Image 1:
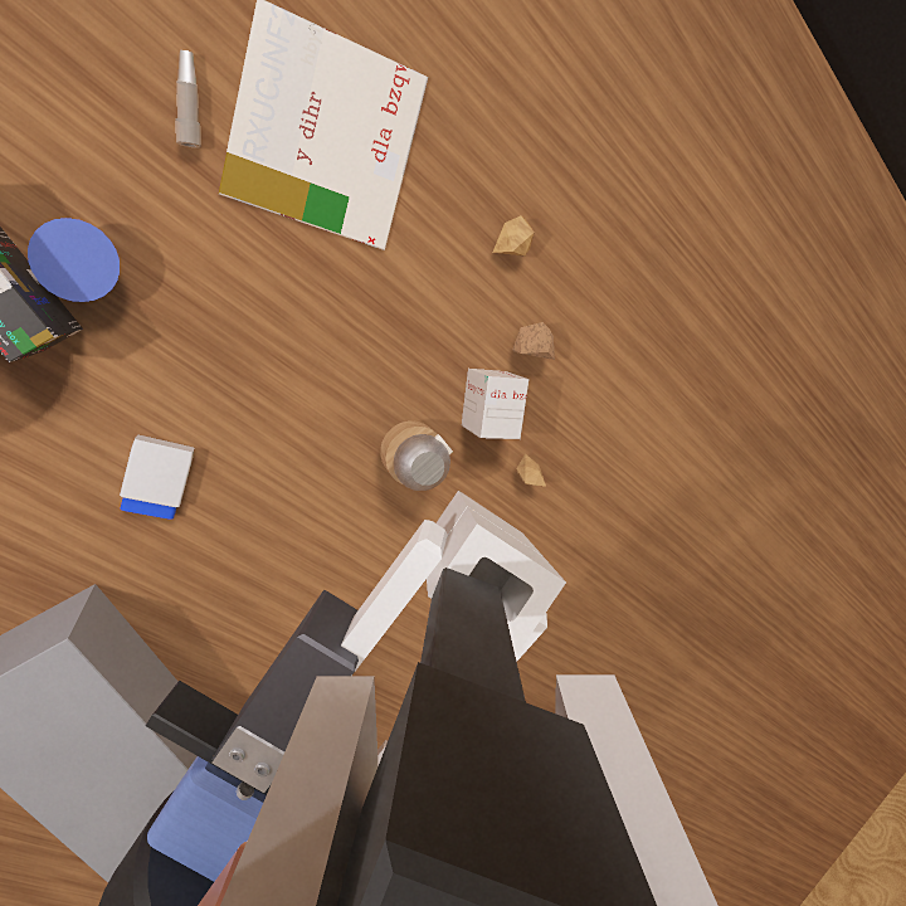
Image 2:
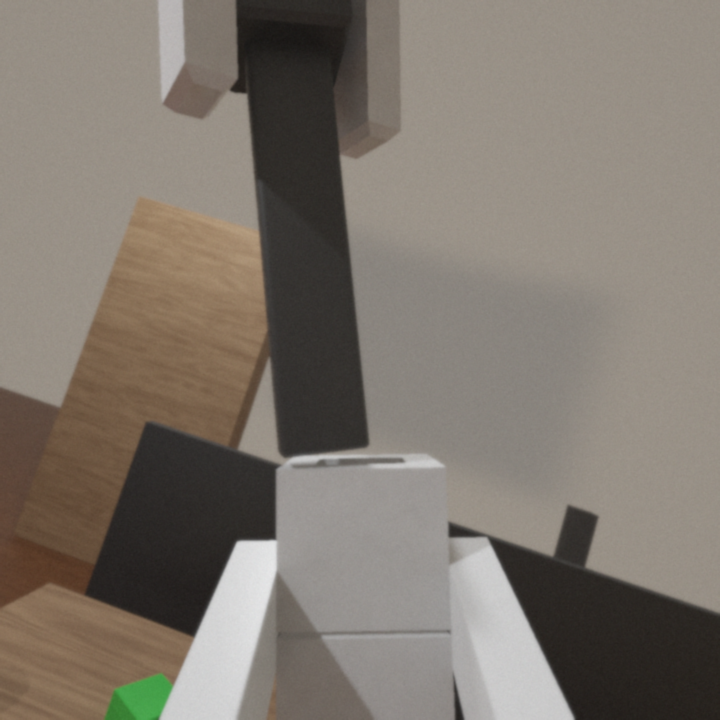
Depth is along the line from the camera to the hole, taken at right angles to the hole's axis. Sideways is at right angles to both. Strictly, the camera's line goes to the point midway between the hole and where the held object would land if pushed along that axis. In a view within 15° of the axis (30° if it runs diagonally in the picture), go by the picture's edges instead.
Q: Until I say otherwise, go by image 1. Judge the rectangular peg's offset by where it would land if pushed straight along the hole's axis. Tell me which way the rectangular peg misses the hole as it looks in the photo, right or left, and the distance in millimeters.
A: Left, 7.0 millimeters
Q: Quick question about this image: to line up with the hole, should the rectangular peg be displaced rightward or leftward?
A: It should be displaced rightward.
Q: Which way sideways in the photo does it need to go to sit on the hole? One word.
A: right
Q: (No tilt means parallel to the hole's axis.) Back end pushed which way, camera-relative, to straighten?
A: Away from the camera.
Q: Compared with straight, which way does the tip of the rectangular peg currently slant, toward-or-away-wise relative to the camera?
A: Away from the camera
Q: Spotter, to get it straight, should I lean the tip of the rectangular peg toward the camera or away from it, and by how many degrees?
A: Toward the camera, 3.1°
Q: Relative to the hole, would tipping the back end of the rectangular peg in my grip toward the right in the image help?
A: Yes
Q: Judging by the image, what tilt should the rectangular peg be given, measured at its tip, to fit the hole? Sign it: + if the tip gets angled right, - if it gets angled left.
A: -4.1°
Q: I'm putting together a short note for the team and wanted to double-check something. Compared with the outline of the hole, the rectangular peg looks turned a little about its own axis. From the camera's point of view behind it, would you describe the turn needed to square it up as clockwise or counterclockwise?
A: Clockwise
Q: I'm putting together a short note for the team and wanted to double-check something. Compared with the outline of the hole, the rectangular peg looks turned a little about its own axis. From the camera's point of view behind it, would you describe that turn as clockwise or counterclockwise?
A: Counterclockwise
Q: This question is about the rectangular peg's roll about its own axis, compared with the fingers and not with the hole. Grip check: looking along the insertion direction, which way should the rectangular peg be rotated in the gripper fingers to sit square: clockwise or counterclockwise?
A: Counterclockwise
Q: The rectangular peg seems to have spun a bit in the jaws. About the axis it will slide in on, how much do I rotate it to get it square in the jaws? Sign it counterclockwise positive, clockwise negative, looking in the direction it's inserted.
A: 21.4°
